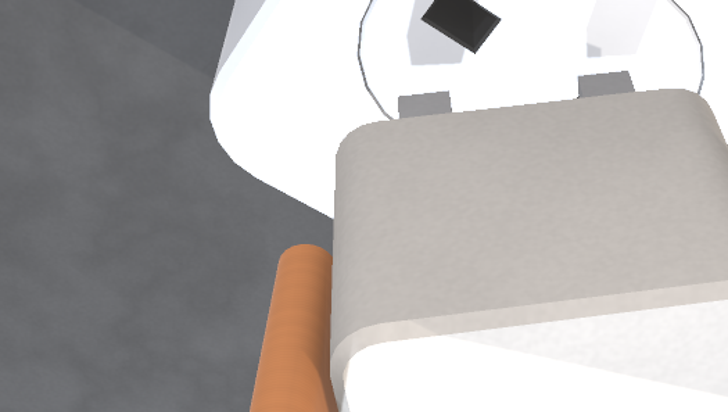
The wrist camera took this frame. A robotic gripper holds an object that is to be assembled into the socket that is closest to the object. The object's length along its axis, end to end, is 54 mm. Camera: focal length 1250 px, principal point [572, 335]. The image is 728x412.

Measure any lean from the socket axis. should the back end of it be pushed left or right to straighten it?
left

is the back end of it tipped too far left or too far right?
right

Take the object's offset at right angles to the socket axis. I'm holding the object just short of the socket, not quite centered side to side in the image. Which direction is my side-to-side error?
Leftward.

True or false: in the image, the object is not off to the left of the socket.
False

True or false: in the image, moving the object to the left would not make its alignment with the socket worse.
False

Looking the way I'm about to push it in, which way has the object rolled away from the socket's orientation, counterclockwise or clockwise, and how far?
Counterclockwise, 40.9°.

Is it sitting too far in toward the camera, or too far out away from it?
Too far out away from it

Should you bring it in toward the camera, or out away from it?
In toward the camera
